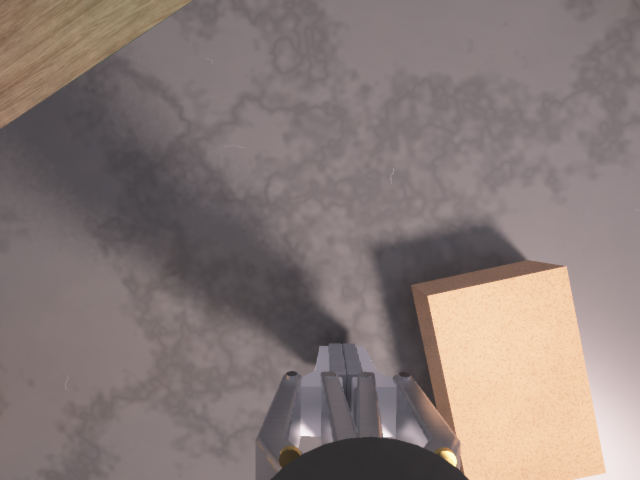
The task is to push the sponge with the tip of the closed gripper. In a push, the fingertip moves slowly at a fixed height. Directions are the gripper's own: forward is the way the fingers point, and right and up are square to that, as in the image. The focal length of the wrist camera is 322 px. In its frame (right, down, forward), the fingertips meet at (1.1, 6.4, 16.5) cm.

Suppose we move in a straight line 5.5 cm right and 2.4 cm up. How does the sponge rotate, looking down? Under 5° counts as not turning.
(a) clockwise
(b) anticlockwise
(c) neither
a
